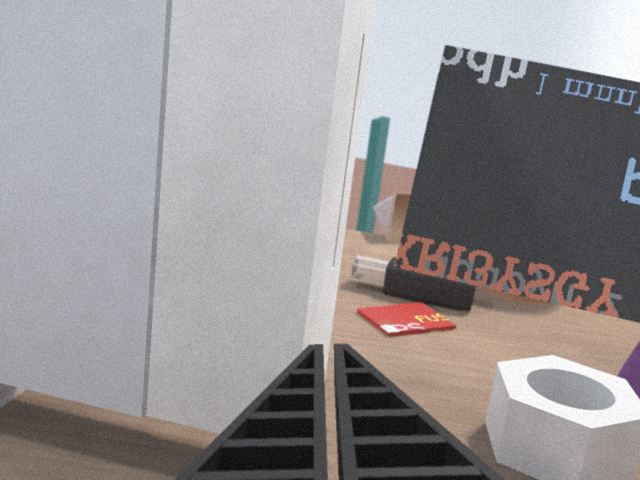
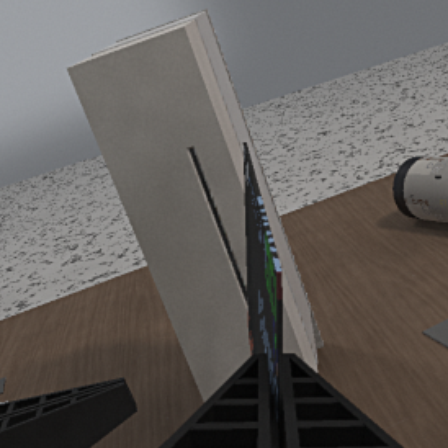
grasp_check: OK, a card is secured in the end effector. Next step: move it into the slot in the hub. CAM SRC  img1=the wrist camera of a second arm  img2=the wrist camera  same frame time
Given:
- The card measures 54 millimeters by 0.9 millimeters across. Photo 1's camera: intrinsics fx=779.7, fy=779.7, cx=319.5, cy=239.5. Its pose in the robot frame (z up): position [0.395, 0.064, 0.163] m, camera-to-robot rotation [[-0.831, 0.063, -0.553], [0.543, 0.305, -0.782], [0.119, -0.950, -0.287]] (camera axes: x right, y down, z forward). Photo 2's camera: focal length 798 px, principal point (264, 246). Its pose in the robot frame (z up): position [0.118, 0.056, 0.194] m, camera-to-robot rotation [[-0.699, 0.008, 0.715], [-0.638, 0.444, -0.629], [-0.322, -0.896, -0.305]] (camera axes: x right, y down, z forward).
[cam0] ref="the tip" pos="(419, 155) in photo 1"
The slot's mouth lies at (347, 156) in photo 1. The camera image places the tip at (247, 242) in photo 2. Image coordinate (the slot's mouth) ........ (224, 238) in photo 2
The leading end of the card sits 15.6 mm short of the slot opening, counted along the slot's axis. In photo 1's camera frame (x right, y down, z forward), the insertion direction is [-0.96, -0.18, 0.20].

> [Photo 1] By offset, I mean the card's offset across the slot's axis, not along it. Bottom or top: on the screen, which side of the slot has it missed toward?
top
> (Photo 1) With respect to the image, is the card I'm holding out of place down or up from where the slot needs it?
up
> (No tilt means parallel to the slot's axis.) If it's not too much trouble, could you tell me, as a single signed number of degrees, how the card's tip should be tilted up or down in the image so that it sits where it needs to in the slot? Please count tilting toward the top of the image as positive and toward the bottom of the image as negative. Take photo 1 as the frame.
-3°
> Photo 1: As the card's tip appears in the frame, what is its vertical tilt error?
Tip tilted up
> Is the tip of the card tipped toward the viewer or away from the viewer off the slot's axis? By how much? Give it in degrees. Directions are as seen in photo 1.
4° toward
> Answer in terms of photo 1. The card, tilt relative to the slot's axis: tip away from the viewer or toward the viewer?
toward
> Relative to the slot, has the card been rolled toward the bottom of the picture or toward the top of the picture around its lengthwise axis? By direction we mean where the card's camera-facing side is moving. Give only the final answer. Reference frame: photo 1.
up
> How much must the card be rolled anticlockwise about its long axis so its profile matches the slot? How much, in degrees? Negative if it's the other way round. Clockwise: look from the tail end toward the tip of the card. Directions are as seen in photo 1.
18
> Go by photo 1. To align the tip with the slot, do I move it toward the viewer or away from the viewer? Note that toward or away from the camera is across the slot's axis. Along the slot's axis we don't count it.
toward
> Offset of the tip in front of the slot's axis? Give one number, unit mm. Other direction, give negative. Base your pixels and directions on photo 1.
-7
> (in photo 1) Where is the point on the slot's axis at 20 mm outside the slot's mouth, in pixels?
(433, 170)
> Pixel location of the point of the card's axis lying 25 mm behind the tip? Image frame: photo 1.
(524, 177)
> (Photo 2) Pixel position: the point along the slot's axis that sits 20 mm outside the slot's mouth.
(221, 262)
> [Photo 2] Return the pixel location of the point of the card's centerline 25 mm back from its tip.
(254, 279)
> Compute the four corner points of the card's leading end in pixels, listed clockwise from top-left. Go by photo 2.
(243, 147), (246, 147), (251, 329), (248, 329)
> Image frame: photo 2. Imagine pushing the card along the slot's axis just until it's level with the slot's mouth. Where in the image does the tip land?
(248, 225)
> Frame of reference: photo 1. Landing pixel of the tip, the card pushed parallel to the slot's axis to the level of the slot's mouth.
(355, 145)
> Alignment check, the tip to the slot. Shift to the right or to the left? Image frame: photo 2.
left
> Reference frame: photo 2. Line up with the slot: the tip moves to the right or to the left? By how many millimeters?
6 mm left
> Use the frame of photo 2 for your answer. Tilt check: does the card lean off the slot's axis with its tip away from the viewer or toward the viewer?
toward
